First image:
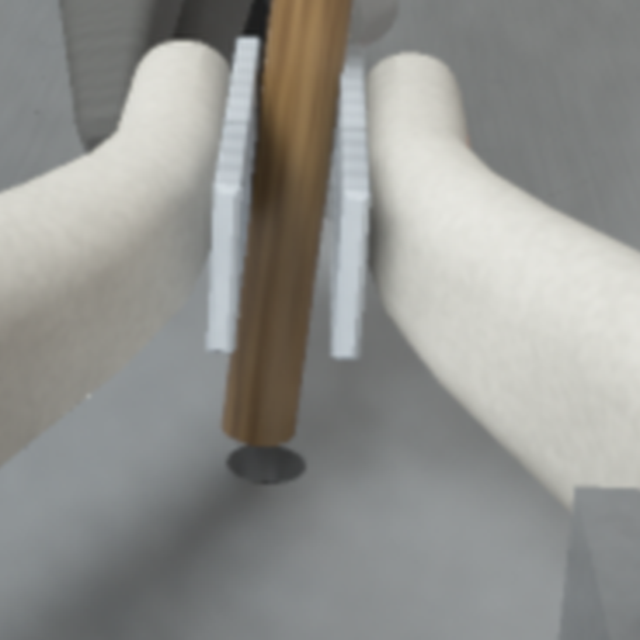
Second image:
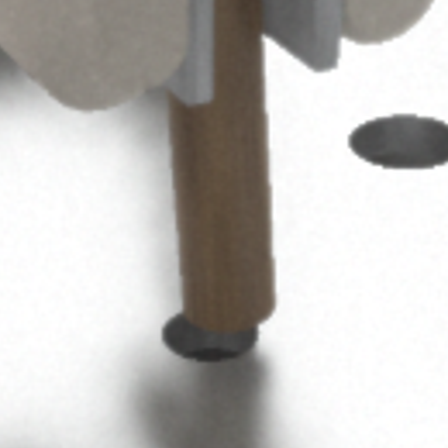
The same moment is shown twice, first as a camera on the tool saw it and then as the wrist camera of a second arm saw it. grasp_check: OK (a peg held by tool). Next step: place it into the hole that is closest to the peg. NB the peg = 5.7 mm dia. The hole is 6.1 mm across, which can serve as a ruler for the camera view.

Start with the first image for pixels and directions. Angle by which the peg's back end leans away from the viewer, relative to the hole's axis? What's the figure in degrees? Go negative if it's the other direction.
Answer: 0
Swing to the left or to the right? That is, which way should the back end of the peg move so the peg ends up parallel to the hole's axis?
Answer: Left
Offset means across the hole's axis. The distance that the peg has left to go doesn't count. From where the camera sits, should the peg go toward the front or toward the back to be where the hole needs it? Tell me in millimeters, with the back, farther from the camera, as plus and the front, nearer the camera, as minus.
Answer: -1.0 mm
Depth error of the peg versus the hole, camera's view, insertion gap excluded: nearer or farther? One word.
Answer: farther
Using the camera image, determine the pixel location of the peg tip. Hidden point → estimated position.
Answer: (258, 427)
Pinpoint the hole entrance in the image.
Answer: (266, 463)
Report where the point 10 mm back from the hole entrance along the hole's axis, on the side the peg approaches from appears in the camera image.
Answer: (276, 344)
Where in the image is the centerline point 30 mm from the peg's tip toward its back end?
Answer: (305, 57)
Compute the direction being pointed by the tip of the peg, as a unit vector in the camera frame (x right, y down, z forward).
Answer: [-0.13, 0.95, 0.29]
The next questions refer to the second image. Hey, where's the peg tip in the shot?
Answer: (229, 304)
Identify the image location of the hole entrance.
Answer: (210, 333)
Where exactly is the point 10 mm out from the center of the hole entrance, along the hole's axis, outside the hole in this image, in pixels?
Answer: (206, 193)
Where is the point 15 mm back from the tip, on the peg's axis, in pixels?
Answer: (215, 87)
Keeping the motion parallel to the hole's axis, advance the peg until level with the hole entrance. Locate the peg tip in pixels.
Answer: (230, 337)
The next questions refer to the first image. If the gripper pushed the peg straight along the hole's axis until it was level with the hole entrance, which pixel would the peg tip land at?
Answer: (255, 455)
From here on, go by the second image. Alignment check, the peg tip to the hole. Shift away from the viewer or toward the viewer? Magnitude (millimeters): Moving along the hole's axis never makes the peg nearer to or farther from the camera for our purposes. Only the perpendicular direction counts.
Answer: Away, 0.5 mm
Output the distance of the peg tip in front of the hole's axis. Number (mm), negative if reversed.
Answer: 0.5
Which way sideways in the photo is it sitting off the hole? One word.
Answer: right
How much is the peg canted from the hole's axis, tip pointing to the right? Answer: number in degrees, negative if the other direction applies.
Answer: 2
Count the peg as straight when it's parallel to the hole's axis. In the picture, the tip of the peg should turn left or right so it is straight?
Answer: left
